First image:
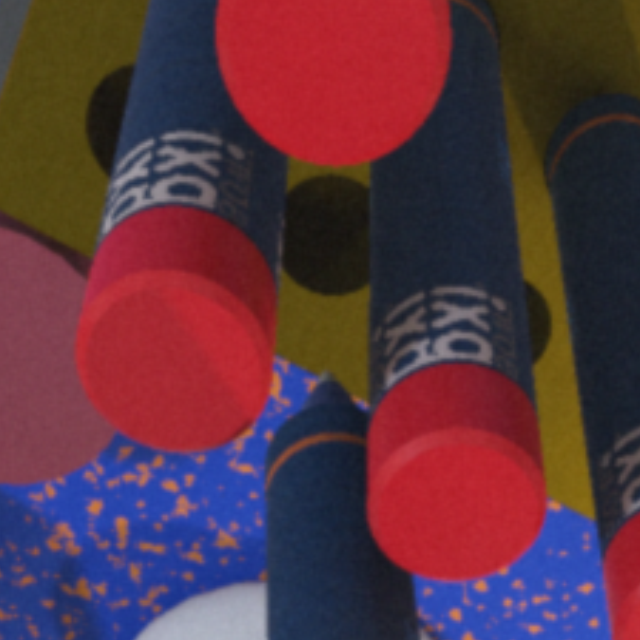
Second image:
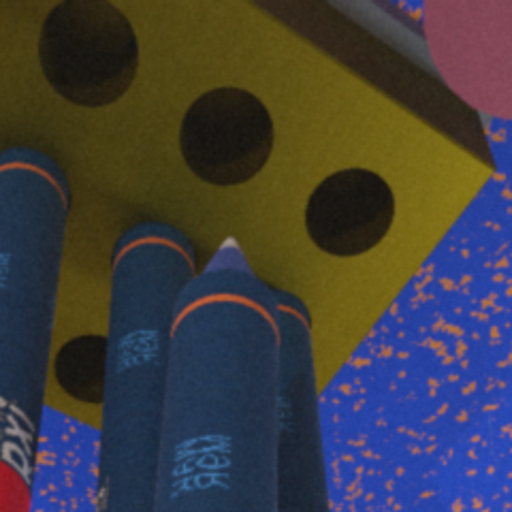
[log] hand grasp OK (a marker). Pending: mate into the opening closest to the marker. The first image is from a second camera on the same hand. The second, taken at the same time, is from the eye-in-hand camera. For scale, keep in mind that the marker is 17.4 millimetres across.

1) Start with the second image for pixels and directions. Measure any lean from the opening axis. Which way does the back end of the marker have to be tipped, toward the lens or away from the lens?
Toward the lens
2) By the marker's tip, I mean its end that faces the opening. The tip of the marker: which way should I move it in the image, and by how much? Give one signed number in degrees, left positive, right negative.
3°
